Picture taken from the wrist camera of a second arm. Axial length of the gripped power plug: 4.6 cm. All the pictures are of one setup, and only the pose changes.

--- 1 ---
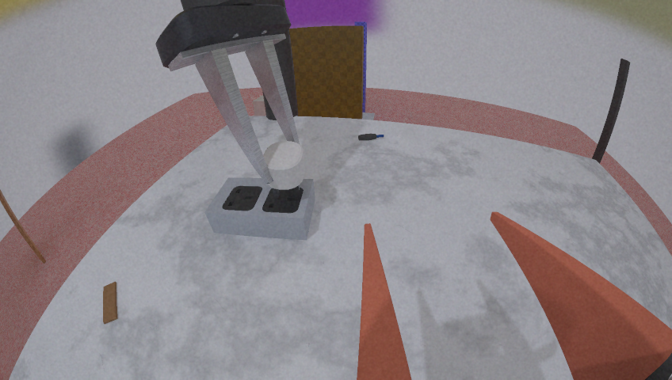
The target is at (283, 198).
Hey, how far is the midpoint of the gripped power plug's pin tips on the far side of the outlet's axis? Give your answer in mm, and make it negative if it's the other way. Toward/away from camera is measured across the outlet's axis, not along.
9.7

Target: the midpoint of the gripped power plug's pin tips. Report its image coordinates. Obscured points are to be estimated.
(288, 188)

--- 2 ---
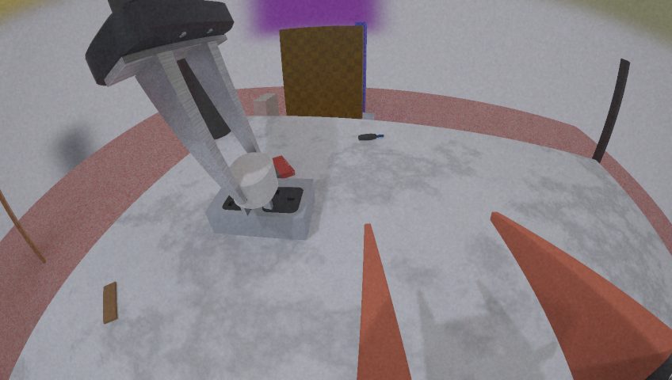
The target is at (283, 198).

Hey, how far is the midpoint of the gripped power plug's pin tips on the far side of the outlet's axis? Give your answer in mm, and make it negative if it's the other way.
-20.5

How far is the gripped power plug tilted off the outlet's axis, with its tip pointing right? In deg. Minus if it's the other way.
3

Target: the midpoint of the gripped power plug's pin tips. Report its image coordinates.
(261, 206)

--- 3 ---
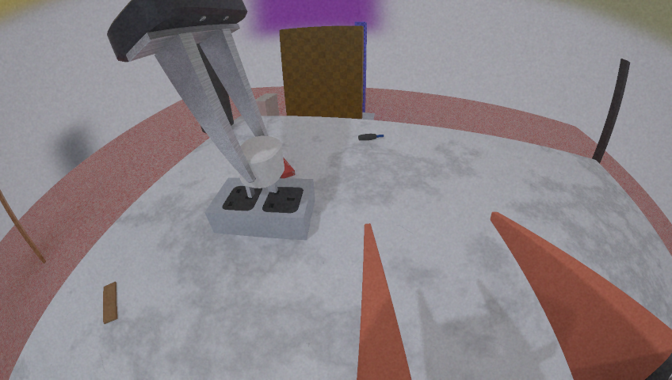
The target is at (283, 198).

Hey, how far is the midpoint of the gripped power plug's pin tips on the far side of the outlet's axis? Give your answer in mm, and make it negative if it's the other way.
-8.5

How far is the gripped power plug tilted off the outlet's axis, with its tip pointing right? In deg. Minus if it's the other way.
-1

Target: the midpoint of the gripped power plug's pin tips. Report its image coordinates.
(266, 189)

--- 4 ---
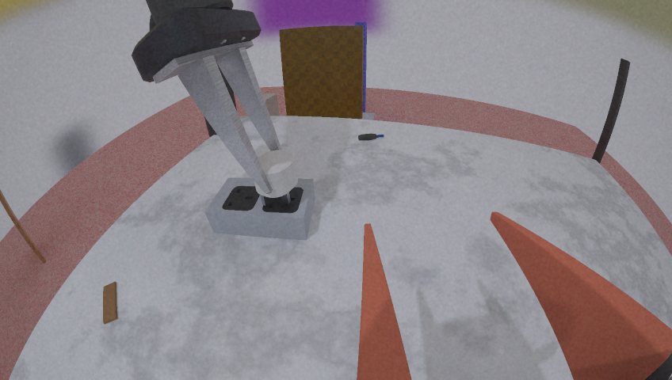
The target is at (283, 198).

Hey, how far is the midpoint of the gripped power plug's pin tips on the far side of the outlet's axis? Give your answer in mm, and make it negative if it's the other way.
-2.7

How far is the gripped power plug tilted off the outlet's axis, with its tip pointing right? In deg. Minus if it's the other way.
0

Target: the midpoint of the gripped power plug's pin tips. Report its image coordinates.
(280, 200)

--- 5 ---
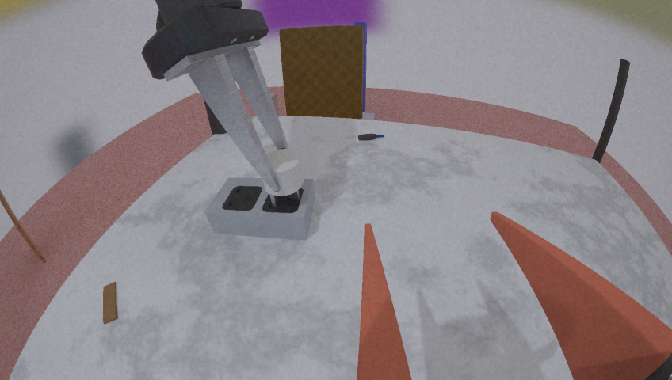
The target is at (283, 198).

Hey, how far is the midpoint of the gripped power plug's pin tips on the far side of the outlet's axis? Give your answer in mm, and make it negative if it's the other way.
-1.6

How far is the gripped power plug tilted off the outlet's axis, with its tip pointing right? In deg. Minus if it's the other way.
2

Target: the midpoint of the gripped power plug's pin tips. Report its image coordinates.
(288, 198)
